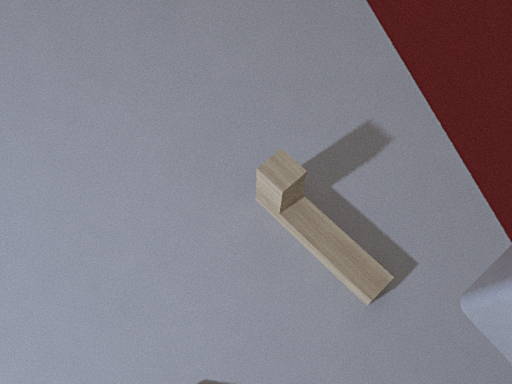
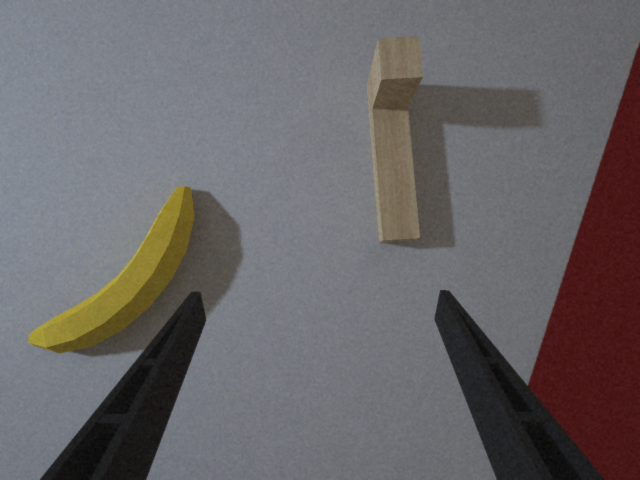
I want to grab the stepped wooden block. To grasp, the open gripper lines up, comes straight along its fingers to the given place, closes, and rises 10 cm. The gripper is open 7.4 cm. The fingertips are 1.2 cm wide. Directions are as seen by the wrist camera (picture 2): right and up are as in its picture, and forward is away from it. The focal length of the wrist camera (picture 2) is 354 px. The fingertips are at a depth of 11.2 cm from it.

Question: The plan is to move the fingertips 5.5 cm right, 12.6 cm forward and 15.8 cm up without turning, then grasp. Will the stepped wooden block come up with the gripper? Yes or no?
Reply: Yes
